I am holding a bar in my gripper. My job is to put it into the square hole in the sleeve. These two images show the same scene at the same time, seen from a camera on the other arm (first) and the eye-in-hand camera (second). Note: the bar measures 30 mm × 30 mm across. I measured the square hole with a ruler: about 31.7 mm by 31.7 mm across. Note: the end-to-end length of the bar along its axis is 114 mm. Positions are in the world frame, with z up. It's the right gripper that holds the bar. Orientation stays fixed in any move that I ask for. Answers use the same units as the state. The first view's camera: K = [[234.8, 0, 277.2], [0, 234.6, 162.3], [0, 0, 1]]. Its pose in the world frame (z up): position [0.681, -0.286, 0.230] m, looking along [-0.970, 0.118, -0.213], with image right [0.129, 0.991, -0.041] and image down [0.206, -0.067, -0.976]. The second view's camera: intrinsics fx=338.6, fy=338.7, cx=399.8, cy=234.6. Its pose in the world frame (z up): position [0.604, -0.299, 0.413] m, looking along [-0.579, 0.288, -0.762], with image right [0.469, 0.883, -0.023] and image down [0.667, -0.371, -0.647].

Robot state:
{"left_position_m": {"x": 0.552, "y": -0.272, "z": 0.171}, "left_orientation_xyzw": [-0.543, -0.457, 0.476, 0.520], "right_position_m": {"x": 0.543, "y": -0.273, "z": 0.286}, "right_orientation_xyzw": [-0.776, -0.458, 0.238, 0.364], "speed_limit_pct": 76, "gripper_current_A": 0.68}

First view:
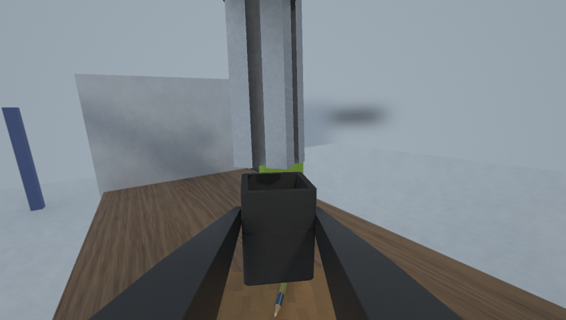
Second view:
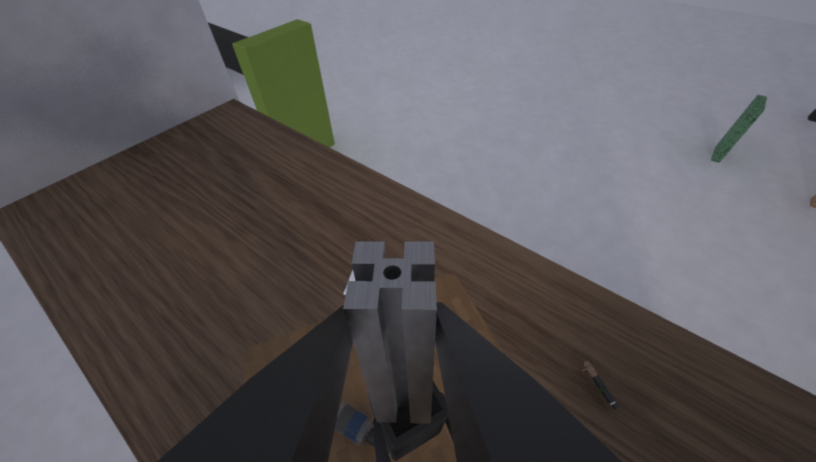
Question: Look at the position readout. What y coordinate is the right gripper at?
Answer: -0.273

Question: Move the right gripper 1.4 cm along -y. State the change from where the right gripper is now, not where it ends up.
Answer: {"x": 0.000, "y": -0.014, "z": 0.000}

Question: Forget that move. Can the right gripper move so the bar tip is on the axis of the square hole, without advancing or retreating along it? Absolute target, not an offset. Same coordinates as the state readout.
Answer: {"x": 0.543, "y": -0.271, "z": 0.286}
